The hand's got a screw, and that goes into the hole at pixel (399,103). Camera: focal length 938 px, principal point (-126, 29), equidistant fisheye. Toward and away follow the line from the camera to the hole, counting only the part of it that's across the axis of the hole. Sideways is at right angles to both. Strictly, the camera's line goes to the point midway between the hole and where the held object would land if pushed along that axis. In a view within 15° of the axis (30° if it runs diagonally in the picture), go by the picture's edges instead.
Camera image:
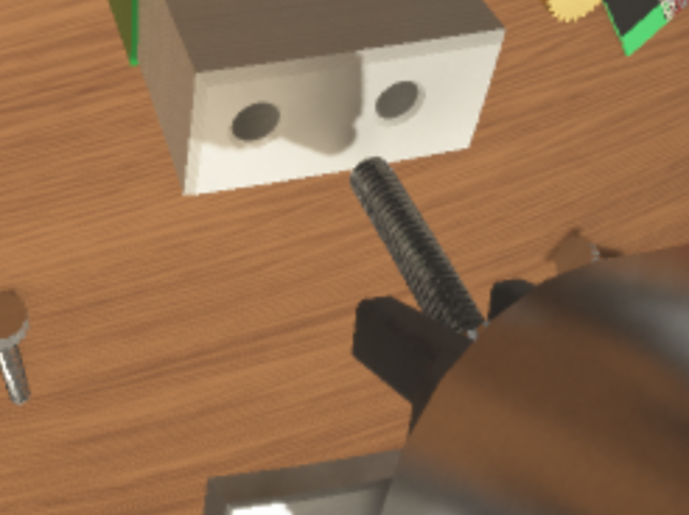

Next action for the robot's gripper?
Tilt the screw's tail end 3.7° to the left and 6.5° further from the camera, pivoting on its tip. Shift the screw 11 mm to the right and 2 mm nearer to the camera. Then guide it straight in.
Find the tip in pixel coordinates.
(368, 173)
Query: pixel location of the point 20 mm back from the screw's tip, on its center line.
(414, 248)
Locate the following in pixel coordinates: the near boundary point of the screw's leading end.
(360, 160)
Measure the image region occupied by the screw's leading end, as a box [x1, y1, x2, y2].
[348, 155, 387, 190]
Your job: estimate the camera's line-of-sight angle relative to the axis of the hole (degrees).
50.3
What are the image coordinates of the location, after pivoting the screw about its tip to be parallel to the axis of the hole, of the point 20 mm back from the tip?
(411, 259)
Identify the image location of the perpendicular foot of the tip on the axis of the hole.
(417, 134)
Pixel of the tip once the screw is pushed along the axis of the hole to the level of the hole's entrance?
(351, 141)
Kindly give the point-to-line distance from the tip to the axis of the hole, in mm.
11
